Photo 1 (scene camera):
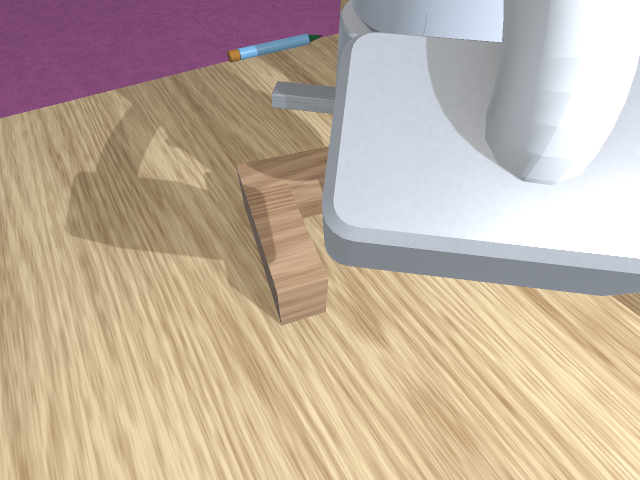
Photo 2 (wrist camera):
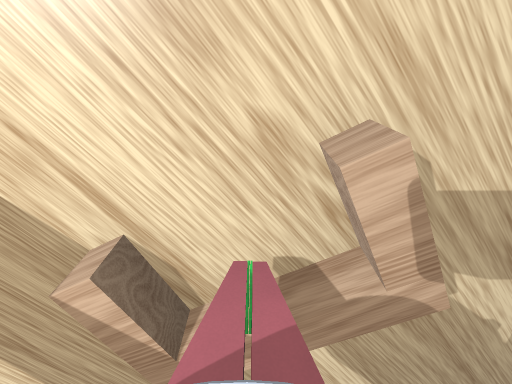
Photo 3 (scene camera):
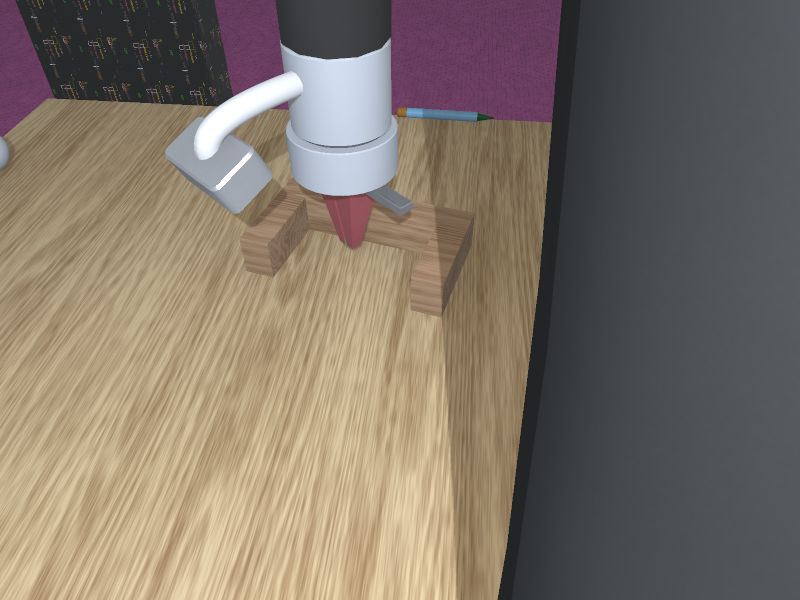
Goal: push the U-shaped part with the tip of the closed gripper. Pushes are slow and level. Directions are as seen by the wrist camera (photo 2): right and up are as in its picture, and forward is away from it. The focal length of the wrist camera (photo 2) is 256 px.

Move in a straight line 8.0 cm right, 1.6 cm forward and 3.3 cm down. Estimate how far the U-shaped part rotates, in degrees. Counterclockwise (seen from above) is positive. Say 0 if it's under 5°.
-22

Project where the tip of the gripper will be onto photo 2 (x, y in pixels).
(410, 323)

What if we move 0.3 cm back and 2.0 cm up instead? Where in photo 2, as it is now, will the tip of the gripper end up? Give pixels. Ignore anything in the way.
(249, 220)

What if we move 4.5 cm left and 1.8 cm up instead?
(146, 225)

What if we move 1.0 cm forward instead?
(250, 260)

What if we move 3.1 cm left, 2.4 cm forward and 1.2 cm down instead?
(192, 275)
